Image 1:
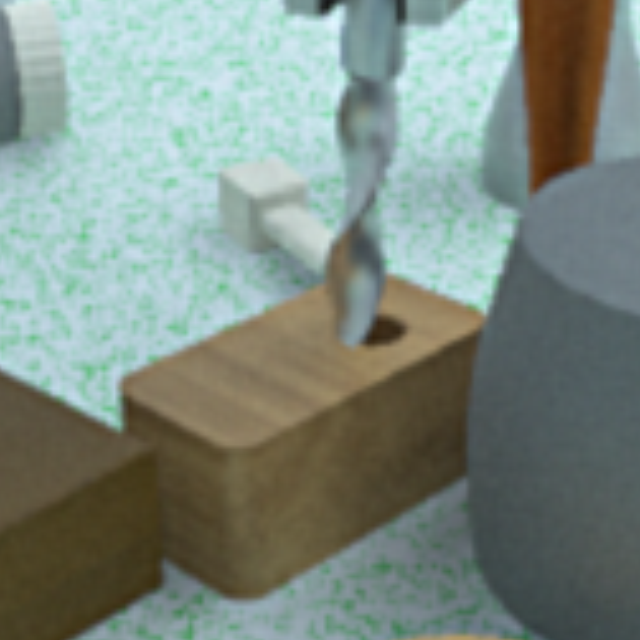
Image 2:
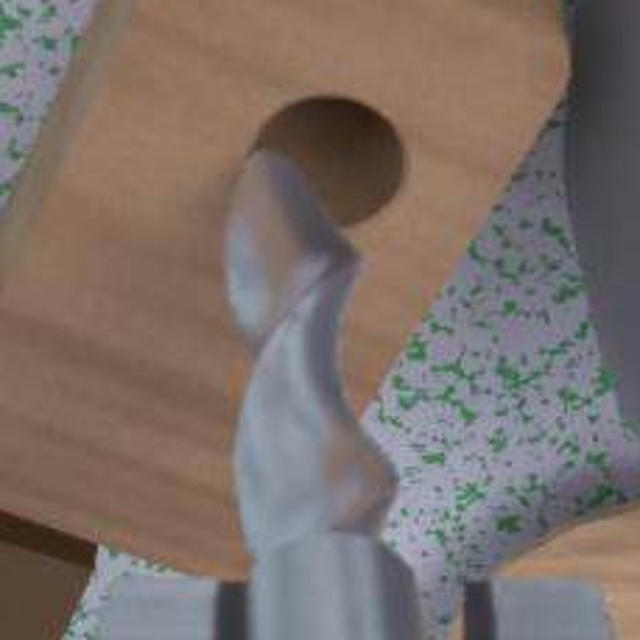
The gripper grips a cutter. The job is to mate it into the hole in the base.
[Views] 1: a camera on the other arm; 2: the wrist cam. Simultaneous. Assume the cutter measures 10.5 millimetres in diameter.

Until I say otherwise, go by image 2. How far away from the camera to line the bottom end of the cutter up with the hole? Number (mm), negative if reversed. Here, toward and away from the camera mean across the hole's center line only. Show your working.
Image 2: leading end at (289, 203), hole at (328, 167)
Image 1: leading end at (349, 332), hole at (371, 329)
Let g be the gap along the axis, d the offset away from image 2's camera, and s the offset to the right in image 2
s ≈ -2.9 mm
In image 2 it looks 2.8 mm out along the axis: 0.51 g + 0.86 d + 0.02 s = 2.8
In image 1 it looks -0.6 mm out along the axis: 0.88 g - 0.44 d - 0.16 s = -0.6
Solving: g = 0.3 mm, d = 3.1 mm
Answer: -3.1
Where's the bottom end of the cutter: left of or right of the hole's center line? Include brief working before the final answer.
Leading end at (289, 203), hole at (328, 167)
Gap along the axis ≈ 0.4 mm
Pushed straight in, it lands at (289, 200)
Its miss has a component of 37.3 px left
Scale that way ≈ 13.08 px/mm
Offset = 37.3 / 13.08 = 2.9 mm
Answer: left
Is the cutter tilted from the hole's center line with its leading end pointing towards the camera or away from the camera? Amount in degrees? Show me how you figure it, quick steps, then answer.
If it were straight, the cutter would be seen about 32° from end-on
It's seen about 29° from end-on
Its back end leans 32 - 29 = 3° towards the camera, so its leading end points away from the camera
Answer: away, 3°
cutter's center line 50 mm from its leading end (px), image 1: (373, 49)
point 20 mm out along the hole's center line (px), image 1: (371, 221)
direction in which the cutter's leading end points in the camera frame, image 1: [-0.06, 0.91, 0.41]
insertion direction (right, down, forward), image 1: [0.02, 0.91, 0.42]
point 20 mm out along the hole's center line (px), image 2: (325, 318)
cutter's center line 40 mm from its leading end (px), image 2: (321, 526)
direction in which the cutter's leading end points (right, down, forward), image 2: [-0.08, -0.57, 0.82]
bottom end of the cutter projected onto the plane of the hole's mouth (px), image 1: (349, 334)
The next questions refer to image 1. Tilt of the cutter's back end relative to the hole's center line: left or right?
right
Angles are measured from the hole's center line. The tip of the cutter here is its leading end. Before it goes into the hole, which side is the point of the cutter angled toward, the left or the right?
It's angled toward the left.
